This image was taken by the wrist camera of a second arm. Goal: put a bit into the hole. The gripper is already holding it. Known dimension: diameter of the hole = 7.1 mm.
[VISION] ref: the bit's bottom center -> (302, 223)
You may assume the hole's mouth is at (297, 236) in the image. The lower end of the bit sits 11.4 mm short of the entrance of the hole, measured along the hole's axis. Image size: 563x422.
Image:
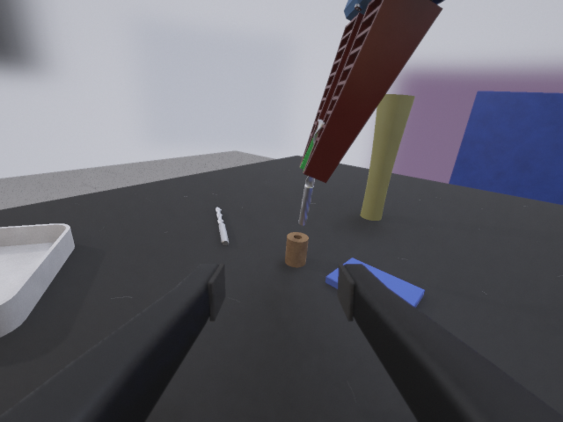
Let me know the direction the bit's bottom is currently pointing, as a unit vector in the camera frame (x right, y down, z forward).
[-0.08, 0.75, 0.66]
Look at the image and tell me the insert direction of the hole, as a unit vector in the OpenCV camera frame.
[-0.07, 0.93, 0.37]
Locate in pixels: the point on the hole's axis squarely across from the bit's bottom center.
(299, 224)
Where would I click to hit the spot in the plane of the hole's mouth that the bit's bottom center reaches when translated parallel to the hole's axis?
(300, 235)
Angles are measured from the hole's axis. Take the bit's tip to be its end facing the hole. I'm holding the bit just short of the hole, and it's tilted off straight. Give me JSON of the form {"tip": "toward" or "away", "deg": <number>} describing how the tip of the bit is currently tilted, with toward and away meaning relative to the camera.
{"tip": "away", "deg": 20}
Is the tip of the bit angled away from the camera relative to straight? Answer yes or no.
yes
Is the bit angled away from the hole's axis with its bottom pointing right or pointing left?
Left
